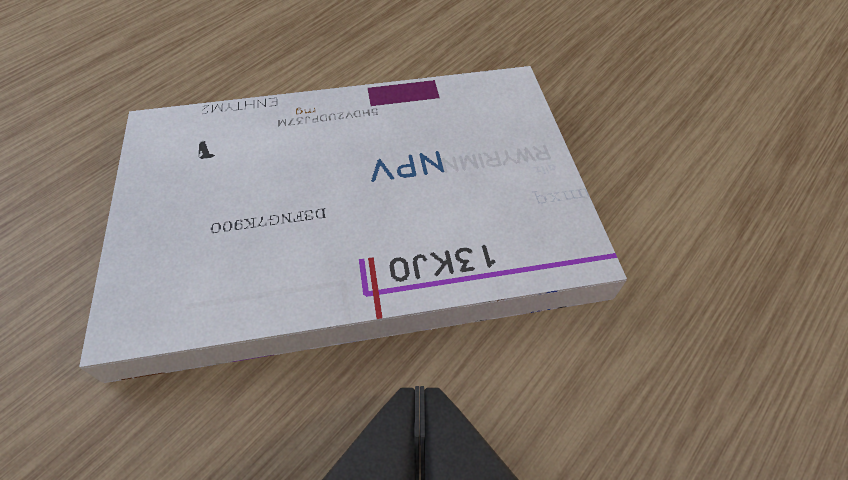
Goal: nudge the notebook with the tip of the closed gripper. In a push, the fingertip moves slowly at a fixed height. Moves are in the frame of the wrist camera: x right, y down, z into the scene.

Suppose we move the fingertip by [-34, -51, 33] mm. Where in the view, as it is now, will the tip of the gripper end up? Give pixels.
[317, 224]

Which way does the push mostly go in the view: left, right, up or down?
up

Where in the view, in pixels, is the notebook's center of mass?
[352, 198]

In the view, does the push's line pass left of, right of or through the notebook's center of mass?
Left of it

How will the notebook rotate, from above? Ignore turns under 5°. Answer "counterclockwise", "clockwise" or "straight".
clockwise
